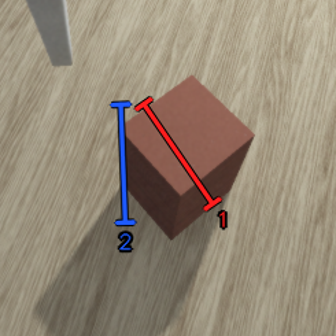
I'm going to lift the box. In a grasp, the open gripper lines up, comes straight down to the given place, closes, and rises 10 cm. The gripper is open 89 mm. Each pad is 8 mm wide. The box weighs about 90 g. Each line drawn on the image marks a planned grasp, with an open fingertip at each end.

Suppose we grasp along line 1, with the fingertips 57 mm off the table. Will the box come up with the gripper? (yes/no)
yes
